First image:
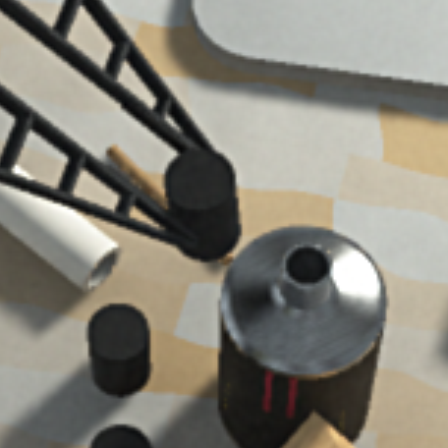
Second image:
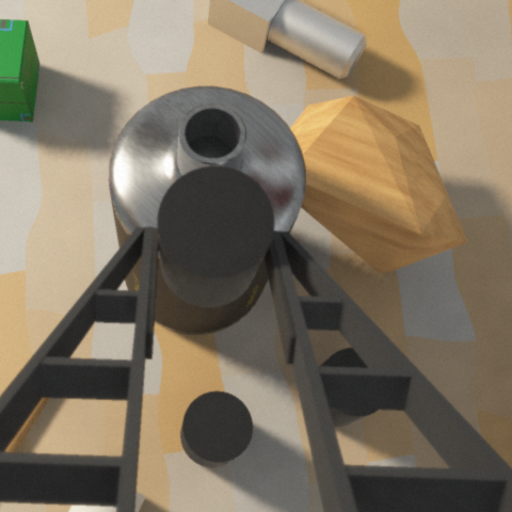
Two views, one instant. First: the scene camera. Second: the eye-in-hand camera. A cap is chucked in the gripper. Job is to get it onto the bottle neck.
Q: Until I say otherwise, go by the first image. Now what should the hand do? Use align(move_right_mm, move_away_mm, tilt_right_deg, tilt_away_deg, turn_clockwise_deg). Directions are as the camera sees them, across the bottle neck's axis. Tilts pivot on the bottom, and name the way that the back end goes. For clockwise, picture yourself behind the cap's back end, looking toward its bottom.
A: align(31.1, -8.4, 4, -2, 0)
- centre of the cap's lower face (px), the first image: (206, 232)
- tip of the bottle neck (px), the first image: (307, 265)
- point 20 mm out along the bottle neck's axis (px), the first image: (310, 235)
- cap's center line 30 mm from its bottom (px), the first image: (199, 181)
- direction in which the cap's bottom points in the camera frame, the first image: [0.09, 0.49, 0.87]
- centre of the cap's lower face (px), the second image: (208, 260)
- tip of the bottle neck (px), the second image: (212, 133)
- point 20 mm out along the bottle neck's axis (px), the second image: (218, 89)
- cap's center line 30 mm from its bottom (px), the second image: (215, 223)
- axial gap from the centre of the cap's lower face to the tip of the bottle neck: 2.1 mm
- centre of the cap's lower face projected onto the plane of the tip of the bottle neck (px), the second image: (207, 263)
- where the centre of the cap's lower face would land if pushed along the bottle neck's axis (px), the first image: (206, 235)
